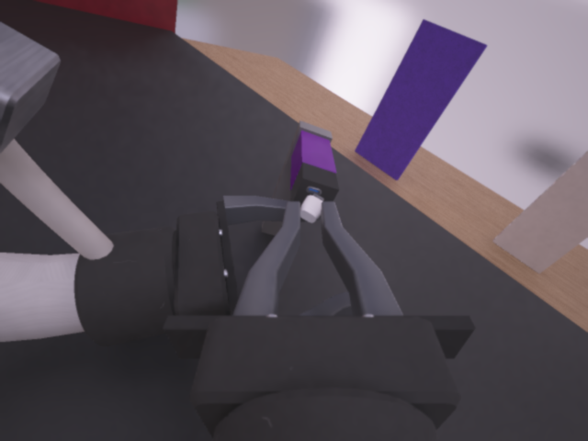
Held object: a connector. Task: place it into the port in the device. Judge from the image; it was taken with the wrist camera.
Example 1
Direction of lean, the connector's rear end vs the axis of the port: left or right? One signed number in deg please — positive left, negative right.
19

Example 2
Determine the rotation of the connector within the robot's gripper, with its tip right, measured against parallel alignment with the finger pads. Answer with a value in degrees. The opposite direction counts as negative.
19

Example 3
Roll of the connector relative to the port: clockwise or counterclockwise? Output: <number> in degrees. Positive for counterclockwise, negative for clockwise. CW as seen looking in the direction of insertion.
-3

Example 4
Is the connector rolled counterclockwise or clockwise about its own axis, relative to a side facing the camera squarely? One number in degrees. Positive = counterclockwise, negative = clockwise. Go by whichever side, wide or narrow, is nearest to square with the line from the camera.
-2

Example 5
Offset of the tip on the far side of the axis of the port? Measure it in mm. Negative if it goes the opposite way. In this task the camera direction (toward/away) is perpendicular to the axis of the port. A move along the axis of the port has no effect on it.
3

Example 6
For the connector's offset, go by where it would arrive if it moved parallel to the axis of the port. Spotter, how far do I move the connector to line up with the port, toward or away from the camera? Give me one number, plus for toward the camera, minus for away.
+3 mm

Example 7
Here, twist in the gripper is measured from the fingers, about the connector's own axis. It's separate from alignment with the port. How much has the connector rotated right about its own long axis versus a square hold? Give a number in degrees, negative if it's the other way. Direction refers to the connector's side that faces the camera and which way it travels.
24
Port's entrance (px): [313, 191]
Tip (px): [318, 196]
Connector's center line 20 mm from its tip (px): [309, 213]
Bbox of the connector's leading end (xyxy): [313, 193, 323, 200]
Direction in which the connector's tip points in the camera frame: [0.33, -0.56, 0.76]
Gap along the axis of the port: 4 mm
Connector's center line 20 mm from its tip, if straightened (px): [320, 214]
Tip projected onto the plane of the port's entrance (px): [318, 194]
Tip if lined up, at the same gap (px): [314, 193]
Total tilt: 19°
